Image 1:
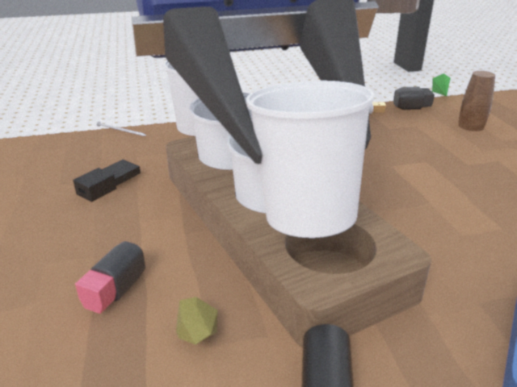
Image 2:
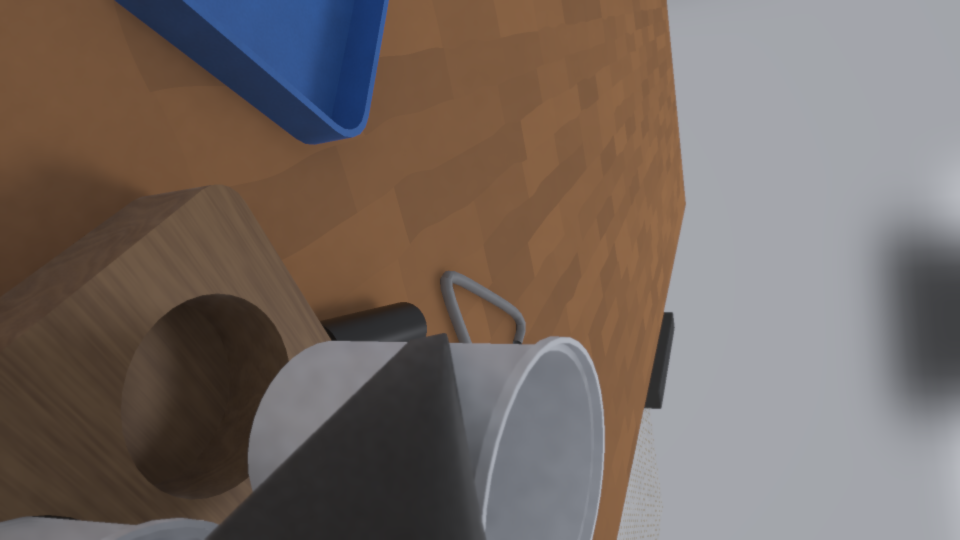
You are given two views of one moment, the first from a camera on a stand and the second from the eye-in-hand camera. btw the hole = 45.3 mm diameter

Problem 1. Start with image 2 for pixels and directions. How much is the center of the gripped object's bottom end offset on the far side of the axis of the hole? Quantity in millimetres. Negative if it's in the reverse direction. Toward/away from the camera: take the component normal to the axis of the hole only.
11.4

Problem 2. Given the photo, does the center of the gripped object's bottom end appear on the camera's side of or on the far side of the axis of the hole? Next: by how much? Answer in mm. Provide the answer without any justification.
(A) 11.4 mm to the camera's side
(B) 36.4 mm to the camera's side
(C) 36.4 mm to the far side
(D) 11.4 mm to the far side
D

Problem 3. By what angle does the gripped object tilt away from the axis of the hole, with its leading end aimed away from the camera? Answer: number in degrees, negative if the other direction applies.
5

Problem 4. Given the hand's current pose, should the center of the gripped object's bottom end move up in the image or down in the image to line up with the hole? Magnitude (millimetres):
7.0 mm up

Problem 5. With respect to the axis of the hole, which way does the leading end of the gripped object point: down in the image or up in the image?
up
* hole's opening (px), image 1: [330, 243]
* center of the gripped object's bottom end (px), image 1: [311, 214]
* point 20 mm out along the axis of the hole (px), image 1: [333, 210]
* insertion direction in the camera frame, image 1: [0.00, 0.85, 0.53]
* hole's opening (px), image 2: [219, 393]
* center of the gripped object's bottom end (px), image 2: [326, 432]
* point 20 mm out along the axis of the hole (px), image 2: [286, 396]
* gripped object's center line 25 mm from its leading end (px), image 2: [415, 453]
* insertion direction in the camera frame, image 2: [-0.90, 0.05, 0.43]
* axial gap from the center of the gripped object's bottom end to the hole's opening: 22.6 mm
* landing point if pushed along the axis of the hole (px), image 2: [252, 426]
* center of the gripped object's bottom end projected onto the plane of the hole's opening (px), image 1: [308, 252]

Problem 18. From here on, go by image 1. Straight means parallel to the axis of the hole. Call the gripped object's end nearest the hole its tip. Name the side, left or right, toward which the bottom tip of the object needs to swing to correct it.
left

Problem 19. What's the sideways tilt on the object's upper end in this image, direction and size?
Left, 4°

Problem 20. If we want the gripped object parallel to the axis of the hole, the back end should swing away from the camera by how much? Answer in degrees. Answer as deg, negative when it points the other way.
-6
